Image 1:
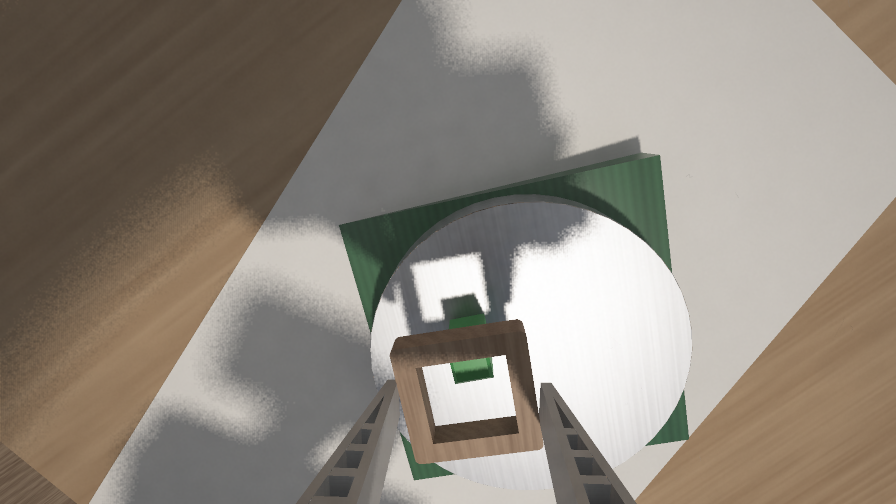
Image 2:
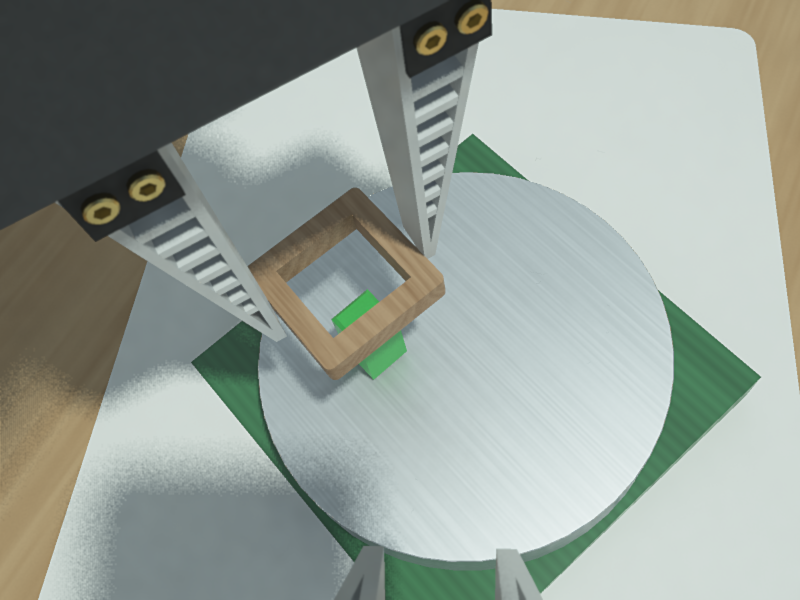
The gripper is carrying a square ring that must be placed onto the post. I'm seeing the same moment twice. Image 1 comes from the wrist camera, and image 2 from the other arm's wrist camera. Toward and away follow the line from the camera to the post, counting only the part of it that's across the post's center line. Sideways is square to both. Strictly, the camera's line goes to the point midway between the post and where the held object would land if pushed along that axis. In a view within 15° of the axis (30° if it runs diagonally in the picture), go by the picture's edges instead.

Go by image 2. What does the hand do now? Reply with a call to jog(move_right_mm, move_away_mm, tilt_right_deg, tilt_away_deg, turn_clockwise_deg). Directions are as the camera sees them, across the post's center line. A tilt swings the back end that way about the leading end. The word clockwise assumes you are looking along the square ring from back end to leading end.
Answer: jog(0.9, -2.5, 0, 0, -2)
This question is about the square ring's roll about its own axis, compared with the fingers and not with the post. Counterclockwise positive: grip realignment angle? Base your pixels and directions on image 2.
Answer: -10°
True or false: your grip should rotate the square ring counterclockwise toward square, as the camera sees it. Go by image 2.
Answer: False
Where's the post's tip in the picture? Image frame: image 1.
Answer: (470, 365)
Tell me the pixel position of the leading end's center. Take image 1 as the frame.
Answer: (468, 385)
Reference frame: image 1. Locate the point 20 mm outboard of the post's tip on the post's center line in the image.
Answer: (470, 399)
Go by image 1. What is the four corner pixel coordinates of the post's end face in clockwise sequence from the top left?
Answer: (450, 353), (483, 347), (490, 377), (457, 382)
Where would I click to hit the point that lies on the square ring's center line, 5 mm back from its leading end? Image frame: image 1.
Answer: (468, 394)
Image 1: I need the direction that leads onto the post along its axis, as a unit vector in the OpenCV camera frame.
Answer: [0.05, -0.26, 0.96]
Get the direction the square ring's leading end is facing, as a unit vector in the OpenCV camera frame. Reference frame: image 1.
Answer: [0.05, -0.26, 0.96]
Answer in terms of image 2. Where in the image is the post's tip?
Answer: (363, 318)
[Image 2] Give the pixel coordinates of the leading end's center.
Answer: (348, 287)
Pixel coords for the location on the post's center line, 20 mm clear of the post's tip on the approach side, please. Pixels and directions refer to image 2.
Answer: (352, 288)
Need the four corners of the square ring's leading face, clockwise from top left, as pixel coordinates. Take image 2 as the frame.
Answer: (251, 283), (360, 200), (448, 292), (334, 383)
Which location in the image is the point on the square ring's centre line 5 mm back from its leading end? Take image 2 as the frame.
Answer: (344, 279)
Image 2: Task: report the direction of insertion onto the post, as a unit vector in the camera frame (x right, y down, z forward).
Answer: [0.12, 0.41, 0.90]
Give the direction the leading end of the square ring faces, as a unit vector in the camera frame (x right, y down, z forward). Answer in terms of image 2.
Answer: [0.12, 0.41, 0.90]
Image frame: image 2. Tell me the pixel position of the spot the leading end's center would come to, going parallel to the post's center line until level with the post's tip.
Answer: (357, 311)
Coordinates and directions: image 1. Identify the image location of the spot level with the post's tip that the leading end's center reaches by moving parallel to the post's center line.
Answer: (468, 358)
